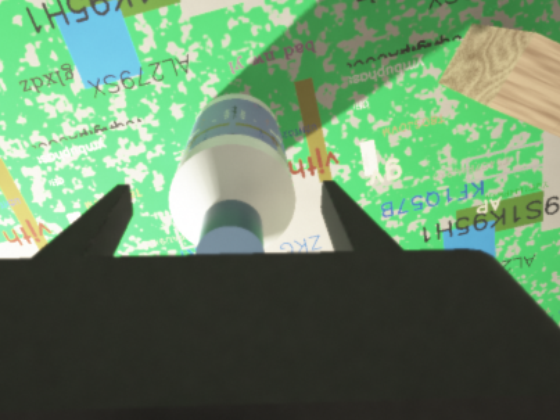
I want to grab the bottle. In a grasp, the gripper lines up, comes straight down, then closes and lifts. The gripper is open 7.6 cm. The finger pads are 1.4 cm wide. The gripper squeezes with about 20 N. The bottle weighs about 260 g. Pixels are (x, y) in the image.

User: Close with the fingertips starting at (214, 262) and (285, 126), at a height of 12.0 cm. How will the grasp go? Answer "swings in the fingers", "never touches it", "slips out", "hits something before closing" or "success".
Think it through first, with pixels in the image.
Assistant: Way in: clear.
The fingers overlap it by 2.5 cm from their tips.
Width at the pads: 3.1 cm
Once gripped, the pads press on it about 25° from head-on.
Weight: about 260 g
Center of mass: (234, 168), 0.1 cm horizontally from the middle of where it's gripped
The pads can hold that.
Answer: success
